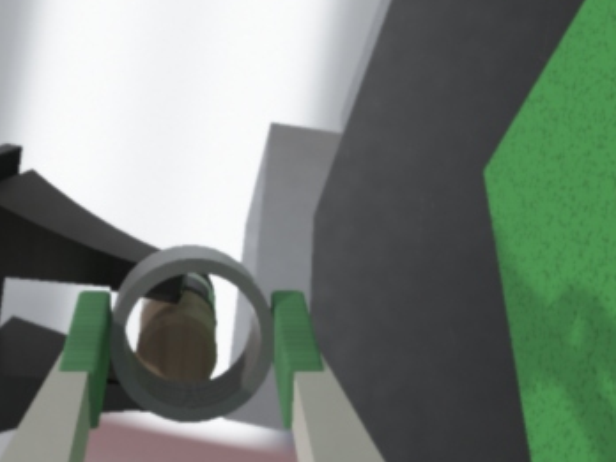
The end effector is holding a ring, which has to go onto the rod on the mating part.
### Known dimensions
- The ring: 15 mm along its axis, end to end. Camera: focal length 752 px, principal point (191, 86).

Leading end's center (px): (189, 320)
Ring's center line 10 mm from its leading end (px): (191, 333)
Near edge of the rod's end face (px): (177, 324)
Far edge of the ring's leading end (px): (187, 396)
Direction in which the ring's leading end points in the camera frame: [-0.07, -0.02, 1.00]
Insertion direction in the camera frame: [0.00, -0.04, 1.00]
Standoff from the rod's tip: 4.4 mm
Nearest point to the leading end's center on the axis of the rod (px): (176, 364)
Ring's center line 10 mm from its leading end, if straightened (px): (189, 334)
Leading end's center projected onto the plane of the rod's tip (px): (189, 314)
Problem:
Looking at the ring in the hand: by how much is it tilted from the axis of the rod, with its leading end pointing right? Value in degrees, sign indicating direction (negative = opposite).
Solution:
-4
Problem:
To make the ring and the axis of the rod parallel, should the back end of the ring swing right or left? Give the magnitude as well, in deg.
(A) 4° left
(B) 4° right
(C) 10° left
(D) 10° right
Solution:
A
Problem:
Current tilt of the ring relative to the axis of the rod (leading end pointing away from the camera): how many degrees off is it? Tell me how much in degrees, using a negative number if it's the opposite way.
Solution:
1
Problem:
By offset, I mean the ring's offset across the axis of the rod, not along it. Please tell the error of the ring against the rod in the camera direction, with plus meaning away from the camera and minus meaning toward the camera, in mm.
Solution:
-11.7 mm
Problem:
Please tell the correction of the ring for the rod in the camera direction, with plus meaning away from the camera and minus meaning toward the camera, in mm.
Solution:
+11.7 mm
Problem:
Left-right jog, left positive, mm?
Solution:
3.0 mm
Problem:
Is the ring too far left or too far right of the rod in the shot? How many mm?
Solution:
Right, 3.0 mm
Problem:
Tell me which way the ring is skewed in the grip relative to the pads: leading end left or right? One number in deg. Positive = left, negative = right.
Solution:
4
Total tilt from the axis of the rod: 4°
